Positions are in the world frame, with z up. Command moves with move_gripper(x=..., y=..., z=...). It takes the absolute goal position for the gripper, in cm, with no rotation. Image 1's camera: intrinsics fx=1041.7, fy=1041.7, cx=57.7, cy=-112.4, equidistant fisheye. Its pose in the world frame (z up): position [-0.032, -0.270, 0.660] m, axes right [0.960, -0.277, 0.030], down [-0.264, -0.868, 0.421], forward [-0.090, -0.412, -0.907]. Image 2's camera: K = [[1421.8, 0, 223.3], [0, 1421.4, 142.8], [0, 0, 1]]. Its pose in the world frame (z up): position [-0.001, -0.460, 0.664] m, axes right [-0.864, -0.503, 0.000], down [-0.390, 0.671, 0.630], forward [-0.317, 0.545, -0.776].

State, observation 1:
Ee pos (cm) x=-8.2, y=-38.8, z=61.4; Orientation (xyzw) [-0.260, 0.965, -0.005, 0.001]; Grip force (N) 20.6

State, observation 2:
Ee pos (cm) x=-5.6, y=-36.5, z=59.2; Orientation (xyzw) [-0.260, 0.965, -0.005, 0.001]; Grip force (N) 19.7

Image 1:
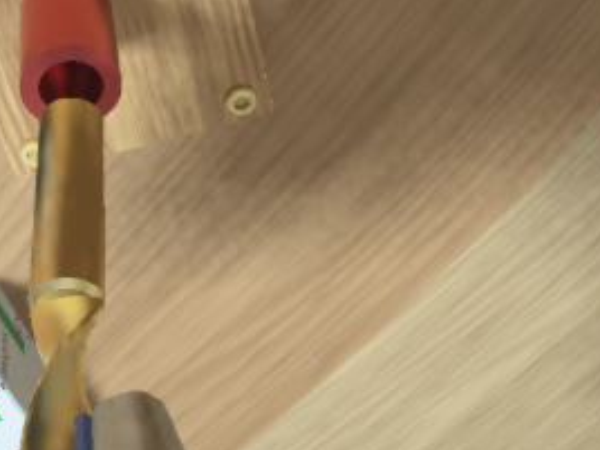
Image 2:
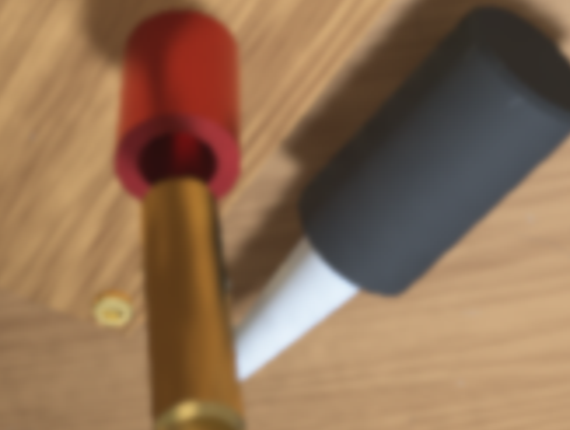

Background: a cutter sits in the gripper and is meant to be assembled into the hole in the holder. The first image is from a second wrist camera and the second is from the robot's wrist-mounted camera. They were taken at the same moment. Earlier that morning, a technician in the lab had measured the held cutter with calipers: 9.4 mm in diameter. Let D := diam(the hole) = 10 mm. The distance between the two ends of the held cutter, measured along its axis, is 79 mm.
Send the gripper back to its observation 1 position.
move_gripper(x=-8.2, y=-38.8, z=61.4)
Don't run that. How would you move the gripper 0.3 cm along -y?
move_gripper(x=-5.6, y=-36.8, z=59.2)
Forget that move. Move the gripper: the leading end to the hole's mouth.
move_gripper(x=-5.6, y=-36.5, z=58.5)
